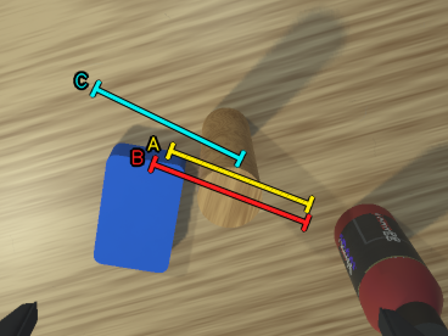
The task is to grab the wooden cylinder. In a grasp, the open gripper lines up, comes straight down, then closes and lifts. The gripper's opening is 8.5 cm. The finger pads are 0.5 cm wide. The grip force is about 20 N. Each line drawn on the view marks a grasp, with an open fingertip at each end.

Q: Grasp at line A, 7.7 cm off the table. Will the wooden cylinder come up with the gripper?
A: Yes
